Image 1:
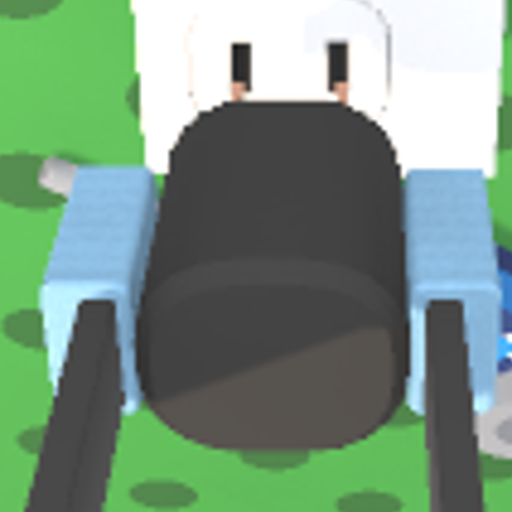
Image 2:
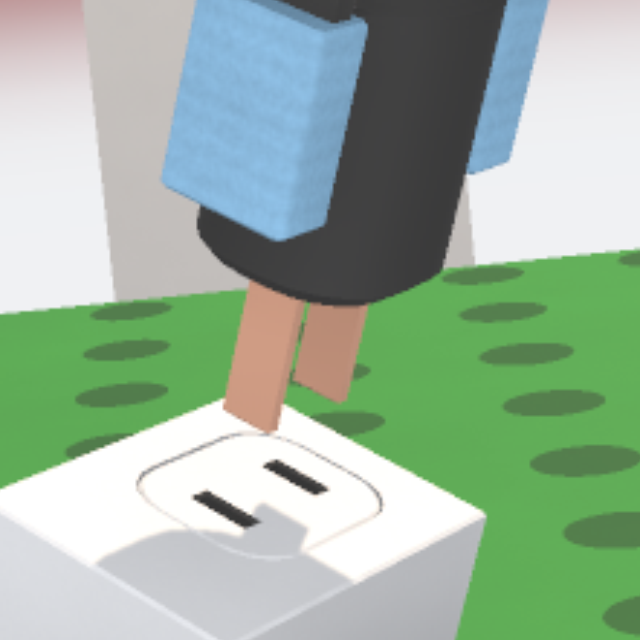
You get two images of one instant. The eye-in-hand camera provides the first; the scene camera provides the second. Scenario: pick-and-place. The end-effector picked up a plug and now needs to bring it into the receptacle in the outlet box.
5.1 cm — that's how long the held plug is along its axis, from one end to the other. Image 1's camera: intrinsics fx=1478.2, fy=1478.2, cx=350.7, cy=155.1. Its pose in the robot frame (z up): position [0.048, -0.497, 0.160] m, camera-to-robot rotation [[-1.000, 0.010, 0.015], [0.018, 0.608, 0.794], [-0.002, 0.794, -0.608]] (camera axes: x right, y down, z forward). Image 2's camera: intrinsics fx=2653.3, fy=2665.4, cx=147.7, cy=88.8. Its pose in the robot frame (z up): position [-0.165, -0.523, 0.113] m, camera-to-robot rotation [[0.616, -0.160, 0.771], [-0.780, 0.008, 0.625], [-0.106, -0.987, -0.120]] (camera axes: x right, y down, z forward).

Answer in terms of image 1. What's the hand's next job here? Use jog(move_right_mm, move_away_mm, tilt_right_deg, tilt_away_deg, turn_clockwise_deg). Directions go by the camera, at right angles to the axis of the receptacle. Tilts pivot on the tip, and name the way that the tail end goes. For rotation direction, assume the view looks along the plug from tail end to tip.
jog(-0.5, 1.0, 0, 0, 0)

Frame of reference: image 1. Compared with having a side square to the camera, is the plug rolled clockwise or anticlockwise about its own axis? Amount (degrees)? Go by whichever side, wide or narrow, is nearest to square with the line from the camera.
5° anticlockwise
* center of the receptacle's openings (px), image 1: (289, 67)
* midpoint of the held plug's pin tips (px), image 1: (290, 104)
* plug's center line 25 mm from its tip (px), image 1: (282, 216)
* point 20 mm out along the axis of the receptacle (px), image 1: (283, 147)
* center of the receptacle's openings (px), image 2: (261, 493)
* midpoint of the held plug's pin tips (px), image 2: (284, 407)
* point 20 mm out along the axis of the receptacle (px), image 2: (297, 329)
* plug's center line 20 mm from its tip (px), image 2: (322, 238)
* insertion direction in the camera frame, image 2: [-0.18, 0.92, 0.34]
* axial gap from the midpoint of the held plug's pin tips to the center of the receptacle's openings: 11.2 mm
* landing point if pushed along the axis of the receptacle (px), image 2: (264, 498)
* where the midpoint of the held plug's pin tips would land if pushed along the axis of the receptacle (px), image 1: (293, 61)
